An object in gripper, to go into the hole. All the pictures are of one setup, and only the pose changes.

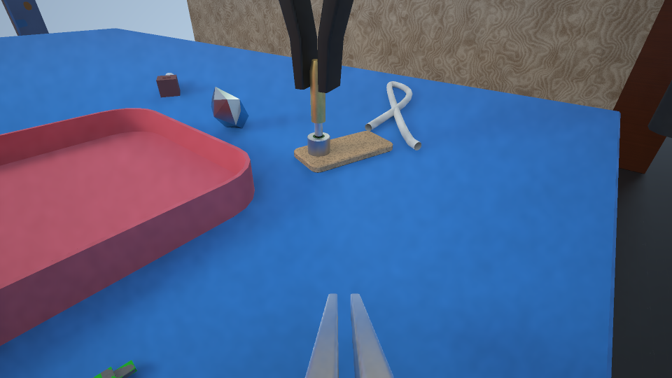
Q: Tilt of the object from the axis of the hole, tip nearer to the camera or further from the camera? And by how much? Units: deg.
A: 0°
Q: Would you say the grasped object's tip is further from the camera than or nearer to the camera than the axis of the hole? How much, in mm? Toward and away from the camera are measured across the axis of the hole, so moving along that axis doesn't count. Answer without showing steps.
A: 0.0 mm
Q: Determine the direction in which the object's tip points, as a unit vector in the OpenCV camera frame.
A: [-0.01, 0.85, 0.53]

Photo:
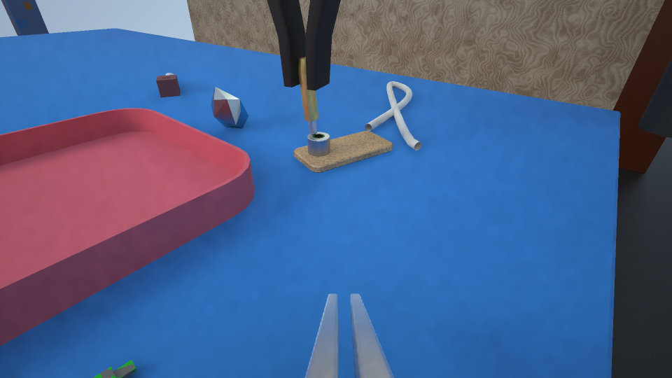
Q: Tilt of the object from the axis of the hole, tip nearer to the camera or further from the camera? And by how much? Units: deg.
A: nearer, 3°
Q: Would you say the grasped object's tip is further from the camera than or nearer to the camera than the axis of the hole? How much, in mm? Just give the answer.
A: further, 1.8 mm
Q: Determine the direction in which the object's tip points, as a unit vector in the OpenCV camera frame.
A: [0.08, 0.87, 0.49]

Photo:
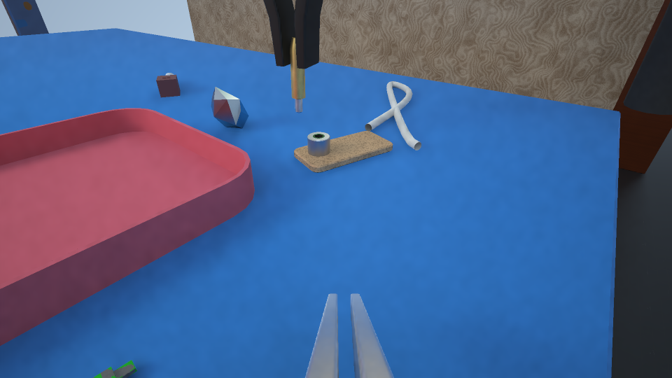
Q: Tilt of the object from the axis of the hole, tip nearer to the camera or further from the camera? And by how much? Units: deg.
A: nearer, 2°
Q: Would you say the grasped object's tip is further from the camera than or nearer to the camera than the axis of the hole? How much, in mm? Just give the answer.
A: further, 23.1 mm
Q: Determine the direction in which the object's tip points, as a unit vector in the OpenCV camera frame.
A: [-0.03, 0.86, 0.50]

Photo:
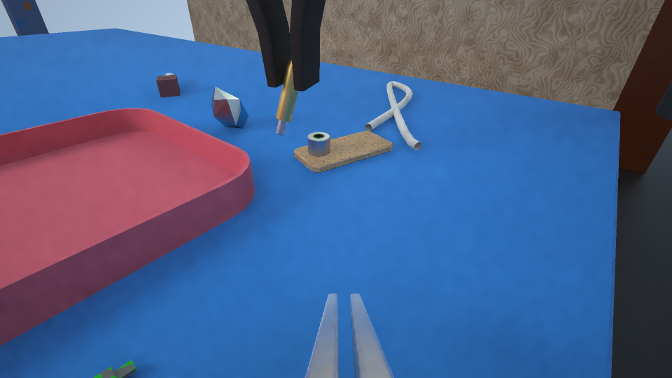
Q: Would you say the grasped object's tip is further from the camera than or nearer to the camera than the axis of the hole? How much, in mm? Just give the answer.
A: nearer, 11.3 mm
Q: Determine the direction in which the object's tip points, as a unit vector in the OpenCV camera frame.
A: [-0.29, 0.82, 0.50]

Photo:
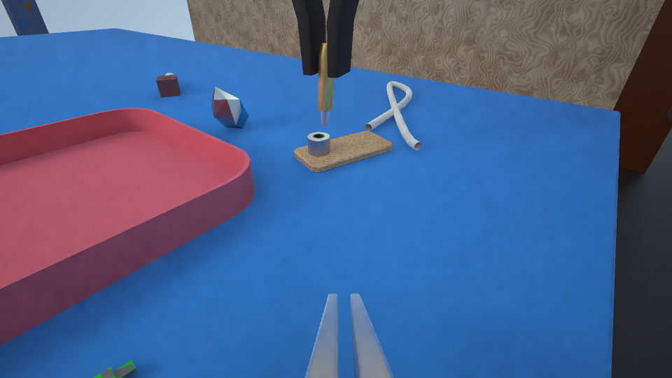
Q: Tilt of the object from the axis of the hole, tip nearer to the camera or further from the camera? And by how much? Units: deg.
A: further, 1°
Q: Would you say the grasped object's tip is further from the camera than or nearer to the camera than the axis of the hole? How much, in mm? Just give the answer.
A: nearer, 4.9 mm
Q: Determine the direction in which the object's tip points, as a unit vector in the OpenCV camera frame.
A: [-0.04, 0.84, 0.55]

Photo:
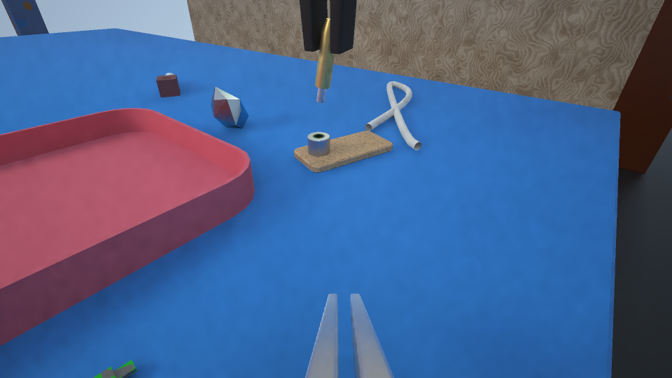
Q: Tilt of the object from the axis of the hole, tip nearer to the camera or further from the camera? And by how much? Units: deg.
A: further, 4°
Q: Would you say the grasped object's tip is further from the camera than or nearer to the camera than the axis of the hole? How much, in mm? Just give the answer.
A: further, 2.3 mm
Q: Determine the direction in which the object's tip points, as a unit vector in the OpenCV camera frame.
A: [-0.16, 0.80, 0.58]

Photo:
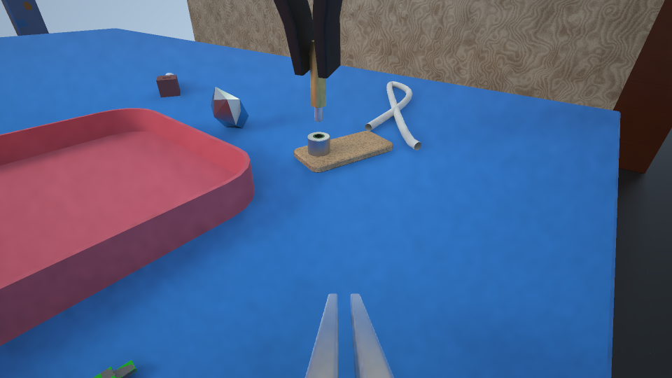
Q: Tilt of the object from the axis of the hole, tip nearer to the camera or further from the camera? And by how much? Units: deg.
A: 0°
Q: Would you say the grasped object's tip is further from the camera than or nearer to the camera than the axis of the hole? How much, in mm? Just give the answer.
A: nearer, 0.1 mm
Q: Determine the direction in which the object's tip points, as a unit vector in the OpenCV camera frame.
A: [-0.01, 0.85, 0.53]

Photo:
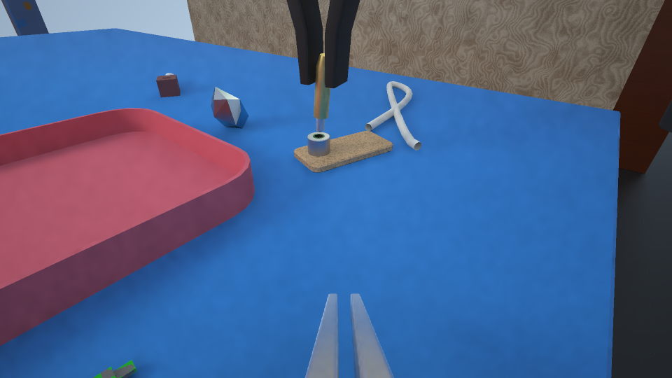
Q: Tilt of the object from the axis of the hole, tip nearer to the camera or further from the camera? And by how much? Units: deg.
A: further, 6°
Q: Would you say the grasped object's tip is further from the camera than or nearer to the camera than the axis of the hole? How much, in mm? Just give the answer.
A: nearer, 1.9 mm
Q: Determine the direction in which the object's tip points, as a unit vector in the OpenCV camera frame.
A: [-0.09, 0.79, 0.60]
